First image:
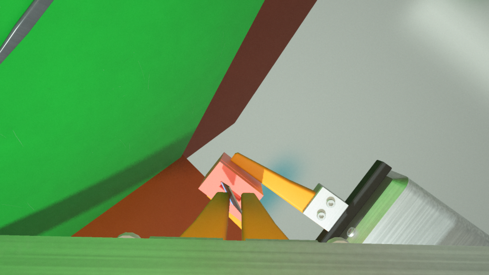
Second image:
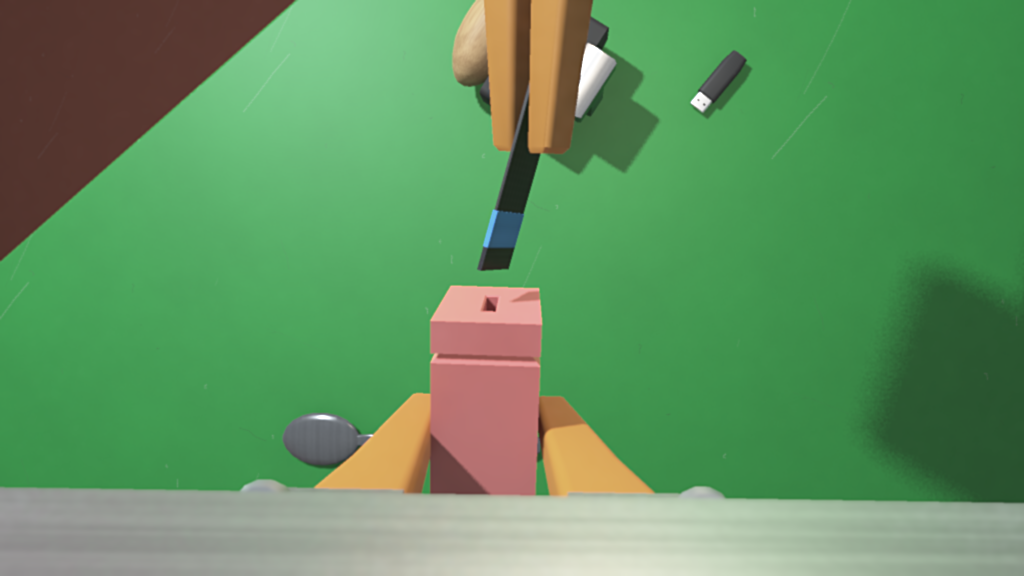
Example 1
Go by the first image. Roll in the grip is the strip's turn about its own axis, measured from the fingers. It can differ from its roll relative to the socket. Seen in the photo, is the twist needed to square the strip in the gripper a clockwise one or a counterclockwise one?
It's a clockwise twist.
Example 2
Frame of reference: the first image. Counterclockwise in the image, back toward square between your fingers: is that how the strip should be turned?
No
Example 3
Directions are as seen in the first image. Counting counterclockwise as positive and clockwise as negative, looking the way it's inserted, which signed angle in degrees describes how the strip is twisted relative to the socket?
-25°
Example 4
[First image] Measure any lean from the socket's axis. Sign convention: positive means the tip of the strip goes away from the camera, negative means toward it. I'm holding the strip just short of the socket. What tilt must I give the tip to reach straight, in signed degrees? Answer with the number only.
-13
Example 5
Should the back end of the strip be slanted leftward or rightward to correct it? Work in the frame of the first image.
It should be slanted leftward.
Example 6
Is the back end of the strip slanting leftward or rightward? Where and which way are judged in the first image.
It slants rightward.
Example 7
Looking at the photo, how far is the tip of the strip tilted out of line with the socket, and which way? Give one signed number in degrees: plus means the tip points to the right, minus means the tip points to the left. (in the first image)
-6°
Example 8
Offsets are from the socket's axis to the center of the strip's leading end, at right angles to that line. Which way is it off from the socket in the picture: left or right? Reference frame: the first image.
Left
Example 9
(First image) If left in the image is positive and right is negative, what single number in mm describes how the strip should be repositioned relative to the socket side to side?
-2 mm
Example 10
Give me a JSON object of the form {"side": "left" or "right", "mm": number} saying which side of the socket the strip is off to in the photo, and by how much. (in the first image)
{"side": "left", "mm": 2}
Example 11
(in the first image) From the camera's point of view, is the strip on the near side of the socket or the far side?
The near side.
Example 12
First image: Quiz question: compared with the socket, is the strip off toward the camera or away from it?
Toward it
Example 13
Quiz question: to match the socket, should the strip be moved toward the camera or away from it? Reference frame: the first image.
Away from it
